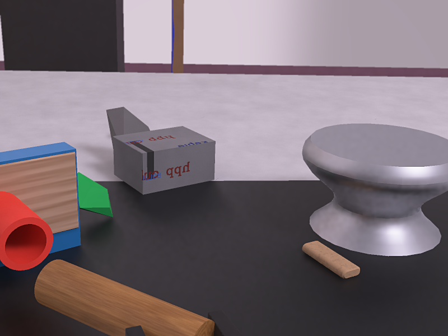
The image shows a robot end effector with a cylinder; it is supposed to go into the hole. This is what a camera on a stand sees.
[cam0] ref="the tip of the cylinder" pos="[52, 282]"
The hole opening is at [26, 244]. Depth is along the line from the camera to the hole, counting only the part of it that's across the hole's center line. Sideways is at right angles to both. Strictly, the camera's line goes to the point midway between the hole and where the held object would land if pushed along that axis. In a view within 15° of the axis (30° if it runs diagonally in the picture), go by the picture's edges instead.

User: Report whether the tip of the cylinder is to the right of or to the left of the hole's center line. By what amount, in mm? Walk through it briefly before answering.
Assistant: Tip at [52, 282], hole at [26, 244]
Gap along the axis ≈ 48.2 mm
Pushed straight in, it lands at [17, 246]
Its miss has a component of 7.9 px to the left
Scale that way ≈ 1.86 px/mm
Offset = 7.9 / 1.86 = 4.2 mm
=> 4.2 mm left
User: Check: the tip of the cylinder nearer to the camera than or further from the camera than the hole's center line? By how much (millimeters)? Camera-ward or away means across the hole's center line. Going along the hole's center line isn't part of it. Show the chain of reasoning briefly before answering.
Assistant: Tip at [52, 282], hole at [26, 244]
Gap along the axis ≈ 48.2 mm
Pushed straight in, it lands at [17, 246]
Its miss has a component of 4.2 px nearer to the camera
Scale that way ≈ 1.53 px/mm
Offset = 4.2 / 1.53 = 2.7 mm
=> 2.7 mm nearer
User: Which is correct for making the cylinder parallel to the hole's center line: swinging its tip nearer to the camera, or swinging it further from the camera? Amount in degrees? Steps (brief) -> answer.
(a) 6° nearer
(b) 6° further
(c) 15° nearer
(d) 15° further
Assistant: If it were straight, the cylinder would be seen about 36° from end-on
It's seen about 51° from end-on
Its back end leans 51 - 36 = 15° further from the camera, so its tip points nearer to the camera
=> d
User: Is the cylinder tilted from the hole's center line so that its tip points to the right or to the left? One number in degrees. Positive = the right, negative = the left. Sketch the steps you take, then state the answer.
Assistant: Tip at [52, 282]
50 mm back along its center line: [130, 315]
If it were straight, that would be at [97, 328]
The difference has a component of 32.5 px to the right
At about 2.29 px/mm, that's 32.5 / 2.29 = 14.2 mm
Its back end leans asin(14.2 / 50) = 16° that way, so its tip points to the left
=> -16
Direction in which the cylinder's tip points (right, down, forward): [-0.86, -0.23, 0.46]
